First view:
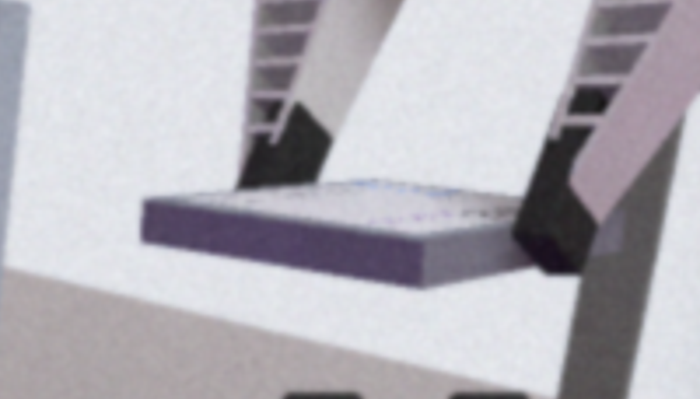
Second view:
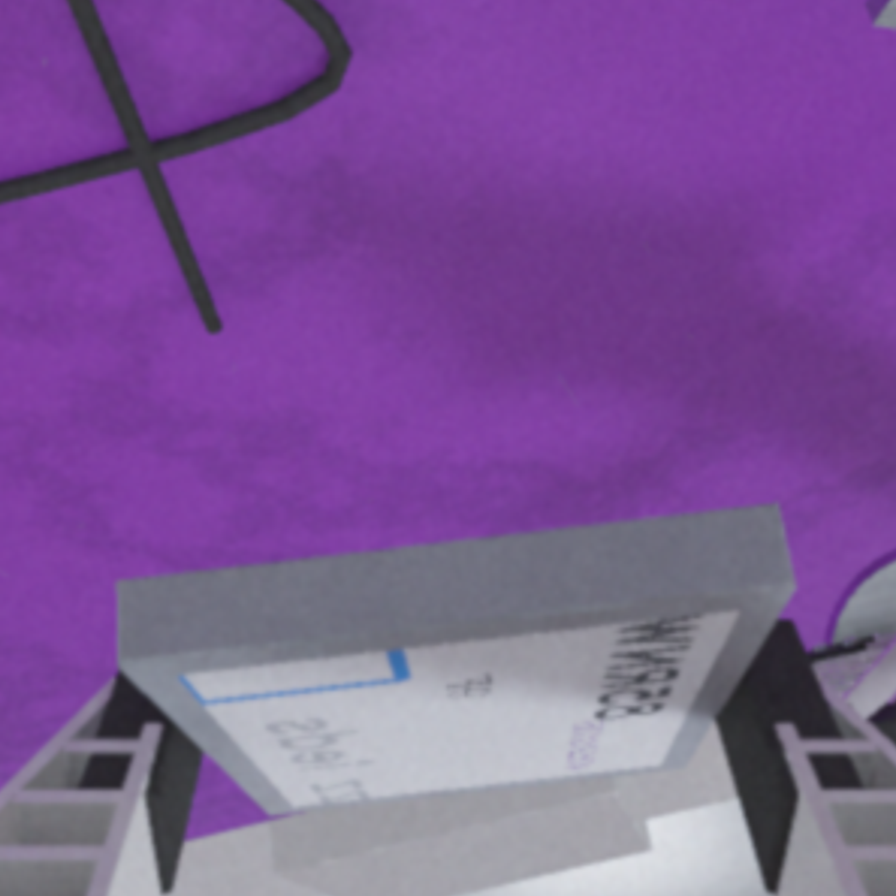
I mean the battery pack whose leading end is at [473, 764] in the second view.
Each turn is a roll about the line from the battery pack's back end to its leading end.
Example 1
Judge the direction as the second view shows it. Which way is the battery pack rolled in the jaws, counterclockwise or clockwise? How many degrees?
counterclockwise, 6°

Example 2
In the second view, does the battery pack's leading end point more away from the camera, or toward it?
away

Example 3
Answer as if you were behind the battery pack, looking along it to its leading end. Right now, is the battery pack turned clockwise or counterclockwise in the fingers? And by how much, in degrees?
counterclockwise, 6°

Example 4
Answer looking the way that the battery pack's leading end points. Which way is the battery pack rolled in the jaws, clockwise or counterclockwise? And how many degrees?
counterclockwise, 6°
